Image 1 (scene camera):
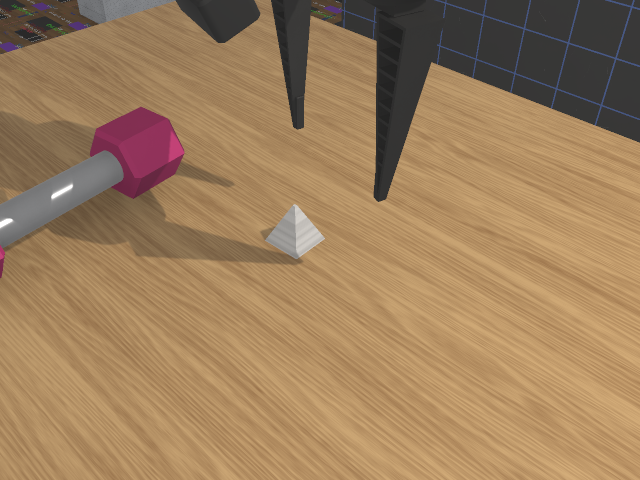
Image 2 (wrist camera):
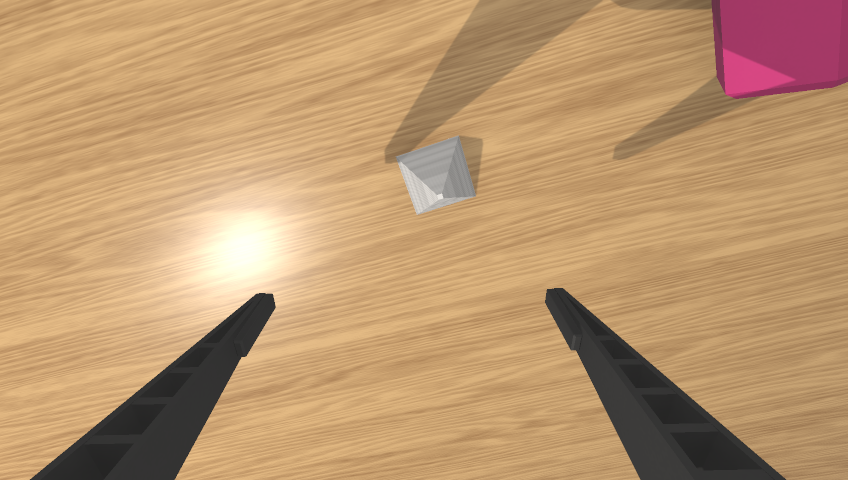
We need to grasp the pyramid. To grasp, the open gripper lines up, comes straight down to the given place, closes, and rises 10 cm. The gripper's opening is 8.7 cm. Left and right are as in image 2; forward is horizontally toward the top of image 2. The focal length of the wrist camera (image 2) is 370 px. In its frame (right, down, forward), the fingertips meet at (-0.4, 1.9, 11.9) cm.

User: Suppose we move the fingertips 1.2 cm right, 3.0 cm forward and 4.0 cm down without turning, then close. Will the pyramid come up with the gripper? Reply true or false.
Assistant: false

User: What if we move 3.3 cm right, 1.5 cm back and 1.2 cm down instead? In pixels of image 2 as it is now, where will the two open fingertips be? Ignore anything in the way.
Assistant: (382, 316) and (617, 311)

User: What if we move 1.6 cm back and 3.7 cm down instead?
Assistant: (311, 282) and (513, 279)

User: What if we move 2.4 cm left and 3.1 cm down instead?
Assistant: (242, 256) and (461, 252)

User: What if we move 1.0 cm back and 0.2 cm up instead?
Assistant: (278, 329) and (542, 324)
